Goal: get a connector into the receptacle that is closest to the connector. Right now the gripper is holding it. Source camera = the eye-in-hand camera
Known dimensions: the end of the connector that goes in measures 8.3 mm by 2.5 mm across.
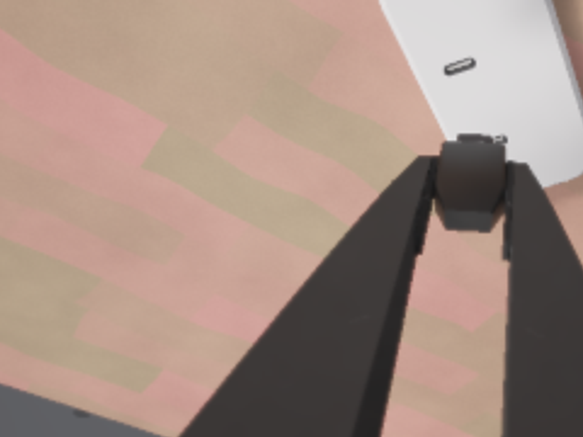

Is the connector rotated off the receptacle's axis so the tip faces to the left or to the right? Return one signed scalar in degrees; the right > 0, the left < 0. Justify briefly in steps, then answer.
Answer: Tip at (474, 137)
20 mm back along its center line: (470, 195)
If it were straight, that would be at (476, 193)
The difference has a component of 6.8 px to the left
At about 4.96 px/mm, that's 6.8 / 4.96 = 1.4 mm
Its tail end leans asin(1.4 / 20) = 4° that way, so its tip points to the right
=> 4
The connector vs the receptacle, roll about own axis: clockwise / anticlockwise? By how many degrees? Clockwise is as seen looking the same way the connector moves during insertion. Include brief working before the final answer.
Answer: Across its tip, its midline runs from (456, 136) to (492, 138)
Matched to the receptacle, that would run from (458, 142) to (491, 132)
So it's rolled about 22° clockwise
=> 22° clockwise
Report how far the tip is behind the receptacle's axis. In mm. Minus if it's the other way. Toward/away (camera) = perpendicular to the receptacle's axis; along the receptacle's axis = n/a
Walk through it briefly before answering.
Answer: Tip at (474, 137), receptacle at (459, 66)
Gap along the axis ≈ 28.8 mm
Pushed straight in, it lands at (472, 77)
Its miss has a component of 11.1 px away from the viewer
Scale that way ≈ 3.29 px/mm
Offset = 11.1 / 3.29 = 3.4 mm
=> 3.4
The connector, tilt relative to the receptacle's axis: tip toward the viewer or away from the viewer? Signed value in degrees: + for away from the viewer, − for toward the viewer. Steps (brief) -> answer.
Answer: If it were straight, the connector would be seen about 34° from end-on
It's seen about 36° from end-on
Its tail end leans 36 - 34 = 2° away from the viewer, so its tip points toward the viewer
=> -2
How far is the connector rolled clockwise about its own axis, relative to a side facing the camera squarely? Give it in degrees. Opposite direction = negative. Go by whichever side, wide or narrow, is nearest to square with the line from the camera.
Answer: -2
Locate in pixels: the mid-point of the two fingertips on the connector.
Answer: (473, 166)
